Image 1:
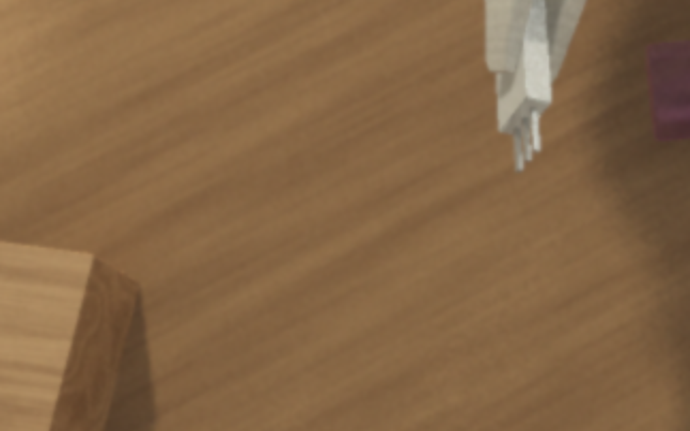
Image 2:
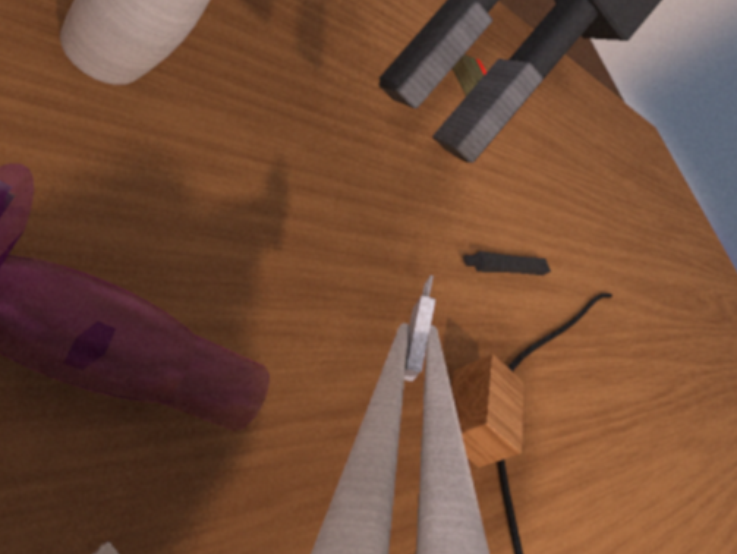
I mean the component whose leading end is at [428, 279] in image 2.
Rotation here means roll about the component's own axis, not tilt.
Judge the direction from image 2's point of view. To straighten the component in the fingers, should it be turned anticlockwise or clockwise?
Anticlockwise
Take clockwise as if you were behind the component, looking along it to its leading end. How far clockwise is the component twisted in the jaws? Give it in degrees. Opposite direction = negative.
14
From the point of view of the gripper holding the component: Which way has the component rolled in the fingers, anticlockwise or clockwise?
Clockwise
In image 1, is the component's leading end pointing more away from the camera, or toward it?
Toward
